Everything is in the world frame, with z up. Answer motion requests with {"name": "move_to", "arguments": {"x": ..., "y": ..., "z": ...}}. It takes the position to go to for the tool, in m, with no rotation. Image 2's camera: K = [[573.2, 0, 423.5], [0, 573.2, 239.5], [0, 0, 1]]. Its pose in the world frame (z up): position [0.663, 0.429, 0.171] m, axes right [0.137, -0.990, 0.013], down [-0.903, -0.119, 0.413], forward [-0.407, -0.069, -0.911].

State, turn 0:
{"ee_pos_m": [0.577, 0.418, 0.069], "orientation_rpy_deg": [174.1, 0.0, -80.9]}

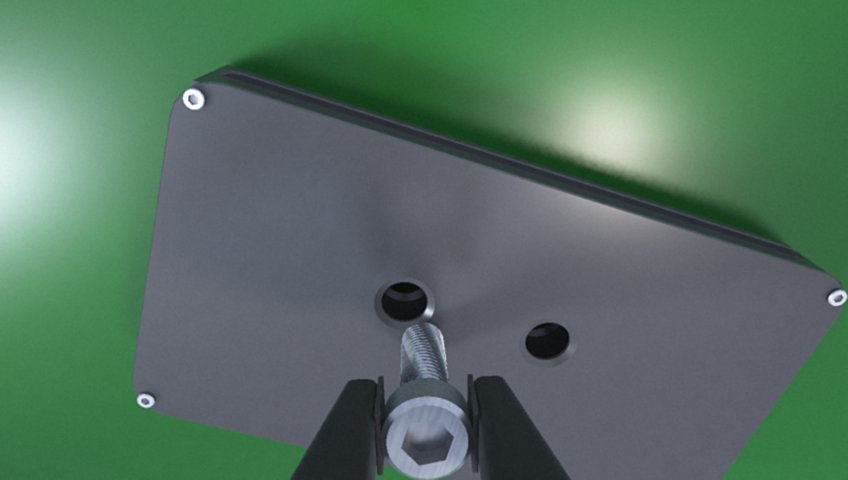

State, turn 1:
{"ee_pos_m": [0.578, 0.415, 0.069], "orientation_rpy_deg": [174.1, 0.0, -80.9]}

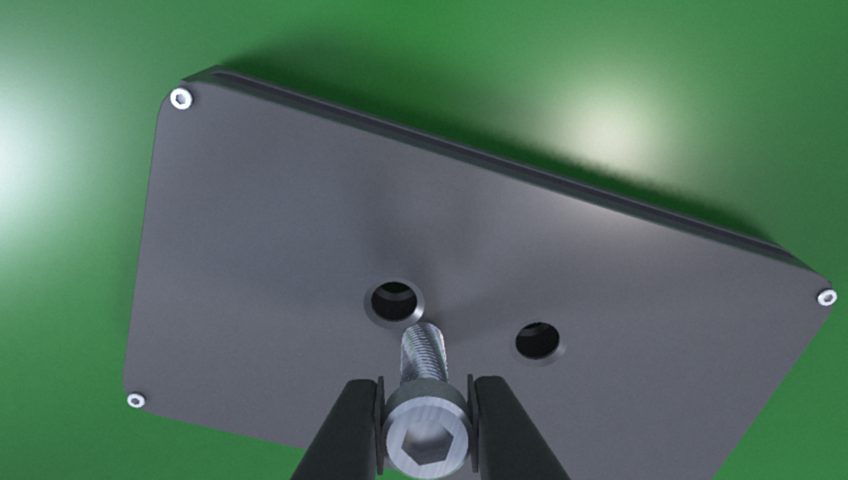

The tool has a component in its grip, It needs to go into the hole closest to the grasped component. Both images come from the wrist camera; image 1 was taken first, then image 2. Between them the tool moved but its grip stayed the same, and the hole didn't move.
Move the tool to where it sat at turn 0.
{"name": "move_to", "arguments": {"x": 0.577, "y": 0.418, "z": 0.069}}

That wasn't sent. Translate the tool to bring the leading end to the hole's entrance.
{"name": "move_to", "arguments": {"x": 0.588, "y": 0.424, "z": 0.067}}
